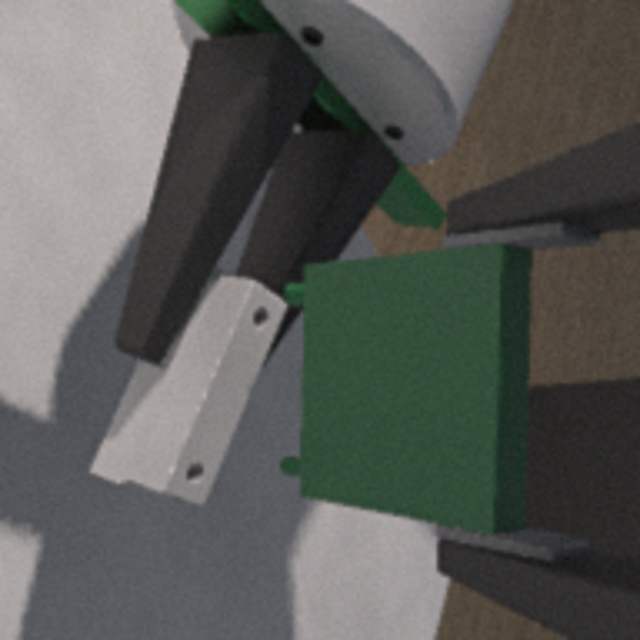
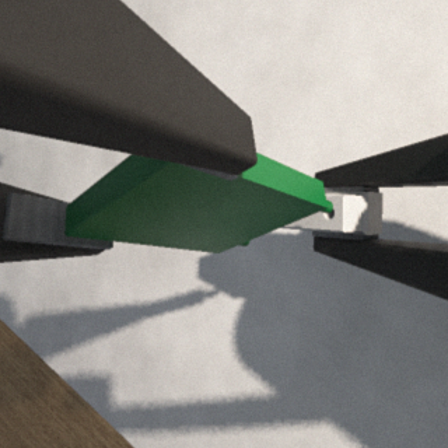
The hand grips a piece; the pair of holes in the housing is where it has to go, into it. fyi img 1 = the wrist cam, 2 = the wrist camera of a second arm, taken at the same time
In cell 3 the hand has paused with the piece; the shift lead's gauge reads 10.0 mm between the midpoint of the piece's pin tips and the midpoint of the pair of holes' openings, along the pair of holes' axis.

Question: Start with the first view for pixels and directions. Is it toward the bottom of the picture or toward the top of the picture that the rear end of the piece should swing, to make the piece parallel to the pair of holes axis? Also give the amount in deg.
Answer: Down, 7°

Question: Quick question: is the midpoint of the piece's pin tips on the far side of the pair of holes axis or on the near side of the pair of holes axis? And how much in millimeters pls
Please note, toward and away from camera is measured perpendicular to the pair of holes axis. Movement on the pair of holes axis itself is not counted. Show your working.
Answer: The first view: leading end at (288, 380), pair of holes at (228, 394)
The second view: leading end at (284, 225), pair of holes at (290, 211)
Let g be the gap along the axis, d the offset away from the first view's camera, and s the offset downward in the first view
s ≈ -5.8 mm
In the first view it looks 10.9 mm out along the axis: 0.68 g + 0.73 d + 0.02 s = 10.9
In the second view it looks 4.6 mm across the axis (down is positive): 0.99 d + 0.17 s = 4.6
Solving: g = 10.1 mm, d = 5.6 mm
Answer: Far side, 5.6 mm

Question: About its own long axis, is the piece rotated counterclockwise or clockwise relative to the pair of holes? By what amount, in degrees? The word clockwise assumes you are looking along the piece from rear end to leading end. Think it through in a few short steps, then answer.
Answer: Across its leading end, its midline runs from (285, 474) to (290, 285)
Matched to the pair of holes, that would run from (257, 470) to (317, 295)
So it's rolled about 22° counterclockwise
Answer: Counterclockwise, 22°

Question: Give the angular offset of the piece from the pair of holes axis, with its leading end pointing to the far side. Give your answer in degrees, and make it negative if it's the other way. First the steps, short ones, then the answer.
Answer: Leading end at (288, 380)
50 mm back along its center line: (477, 388)
If it were straight, that would be at (496, 430)
The difference has a component of 24.2 px to the near side
At about 2.99 px/mm, that's 24.2 / 2.99 = 8.1 mm
Its rear end leans asin(8.1 / 50) = 9° that way, so its leading end points to the far side
Answer: +9

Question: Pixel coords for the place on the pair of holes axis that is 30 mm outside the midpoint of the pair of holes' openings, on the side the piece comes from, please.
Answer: (336, 423)

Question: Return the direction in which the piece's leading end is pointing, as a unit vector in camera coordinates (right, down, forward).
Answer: [-0.70, -0.03, 0.72]

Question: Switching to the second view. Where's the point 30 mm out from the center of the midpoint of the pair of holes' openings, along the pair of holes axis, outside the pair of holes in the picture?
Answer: (223, 211)

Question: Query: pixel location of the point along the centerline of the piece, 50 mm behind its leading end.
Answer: (146, 192)

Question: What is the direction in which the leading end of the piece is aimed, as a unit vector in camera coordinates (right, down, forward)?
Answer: [0.61, 0.18, 0.77]

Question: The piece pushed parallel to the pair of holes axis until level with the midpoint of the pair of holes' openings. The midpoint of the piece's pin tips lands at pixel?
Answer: (304, 224)

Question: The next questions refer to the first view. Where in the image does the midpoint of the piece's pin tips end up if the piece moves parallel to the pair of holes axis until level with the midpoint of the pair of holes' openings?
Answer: (254, 372)
